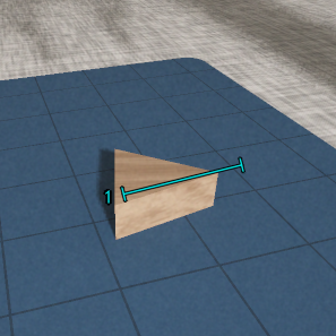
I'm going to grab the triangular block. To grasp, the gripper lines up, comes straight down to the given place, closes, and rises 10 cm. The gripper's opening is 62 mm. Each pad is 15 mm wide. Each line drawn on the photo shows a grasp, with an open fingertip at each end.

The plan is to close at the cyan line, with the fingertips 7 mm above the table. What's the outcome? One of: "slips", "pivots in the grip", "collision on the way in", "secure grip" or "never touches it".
collision on the way in
